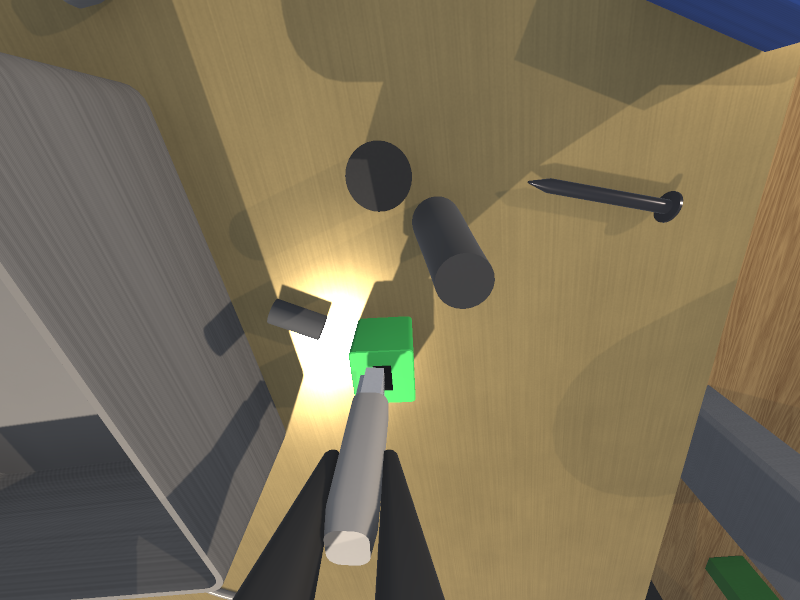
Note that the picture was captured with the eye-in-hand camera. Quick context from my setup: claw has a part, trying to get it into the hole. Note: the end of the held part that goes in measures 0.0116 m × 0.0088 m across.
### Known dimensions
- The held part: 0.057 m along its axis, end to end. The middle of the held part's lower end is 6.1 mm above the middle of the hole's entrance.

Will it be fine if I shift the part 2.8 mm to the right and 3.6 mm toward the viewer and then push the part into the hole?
No. That move goes the wrong way. Turn the part 3° anticlockwise, as seen from its tail end. Shift the part 2.8 mm to the right and 3.6 mm away from the viewer. Then push it straight in.
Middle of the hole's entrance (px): [383, 378]
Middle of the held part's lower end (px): [375, 380]
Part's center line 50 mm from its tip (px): [352, 516]
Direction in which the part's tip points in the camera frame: [0.04, -0.41, 0.91]
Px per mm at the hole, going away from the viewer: 2.0
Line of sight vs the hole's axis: 38°
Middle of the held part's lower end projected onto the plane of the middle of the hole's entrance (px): [376, 370]
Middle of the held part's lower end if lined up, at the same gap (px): [382, 388]
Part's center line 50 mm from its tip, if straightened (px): [358, 516]
